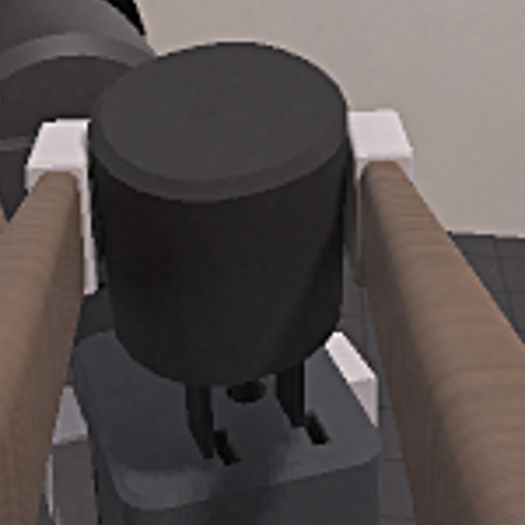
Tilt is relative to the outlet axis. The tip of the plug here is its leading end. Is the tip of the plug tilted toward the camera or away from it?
away

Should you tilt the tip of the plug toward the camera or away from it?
toward

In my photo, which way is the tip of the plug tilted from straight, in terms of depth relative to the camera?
Away from the camera

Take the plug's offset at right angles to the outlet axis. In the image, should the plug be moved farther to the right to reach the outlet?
Yes

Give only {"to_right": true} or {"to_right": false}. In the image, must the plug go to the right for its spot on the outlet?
{"to_right": true}

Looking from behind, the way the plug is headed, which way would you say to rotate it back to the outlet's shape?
Clockwise.

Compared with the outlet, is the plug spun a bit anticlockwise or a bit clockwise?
anticlockwise

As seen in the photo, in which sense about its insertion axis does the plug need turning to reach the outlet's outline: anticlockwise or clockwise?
clockwise

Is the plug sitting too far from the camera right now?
No

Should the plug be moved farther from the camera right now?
Yes

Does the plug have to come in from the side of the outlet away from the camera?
No
